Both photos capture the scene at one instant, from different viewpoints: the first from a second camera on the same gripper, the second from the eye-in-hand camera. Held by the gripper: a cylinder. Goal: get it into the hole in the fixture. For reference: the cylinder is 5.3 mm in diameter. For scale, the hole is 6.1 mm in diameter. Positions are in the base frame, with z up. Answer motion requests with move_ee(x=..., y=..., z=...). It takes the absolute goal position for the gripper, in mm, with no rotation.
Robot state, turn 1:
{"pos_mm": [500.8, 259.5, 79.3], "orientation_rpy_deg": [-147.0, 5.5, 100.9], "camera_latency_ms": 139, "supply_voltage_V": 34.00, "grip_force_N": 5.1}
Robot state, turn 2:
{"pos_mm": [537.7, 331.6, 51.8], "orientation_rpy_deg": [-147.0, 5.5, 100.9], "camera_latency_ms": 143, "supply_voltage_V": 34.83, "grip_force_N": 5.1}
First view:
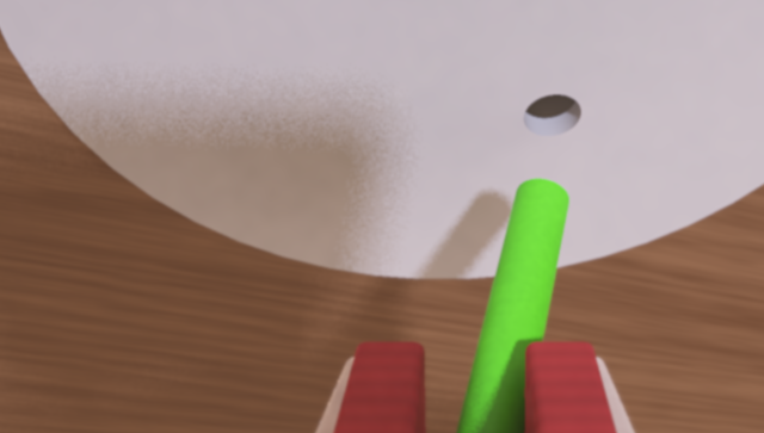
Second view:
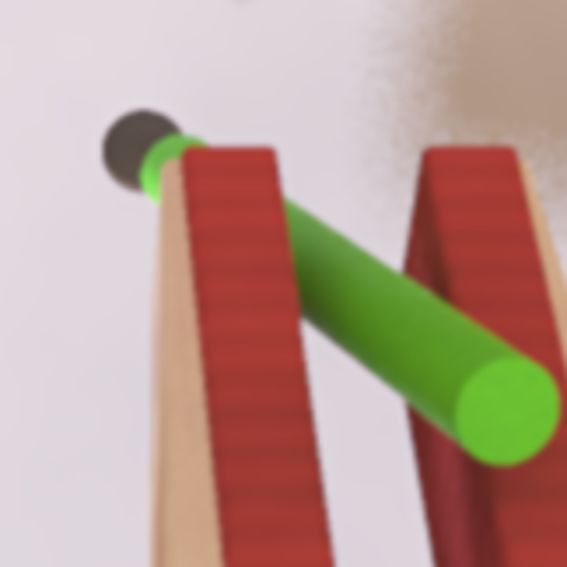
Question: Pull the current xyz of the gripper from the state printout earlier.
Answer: [537.7, 331.6, 51.8]
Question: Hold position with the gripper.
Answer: move_ee(x=537.7, y=331.6, z=51.8)
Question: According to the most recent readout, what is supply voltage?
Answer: 34.83 V
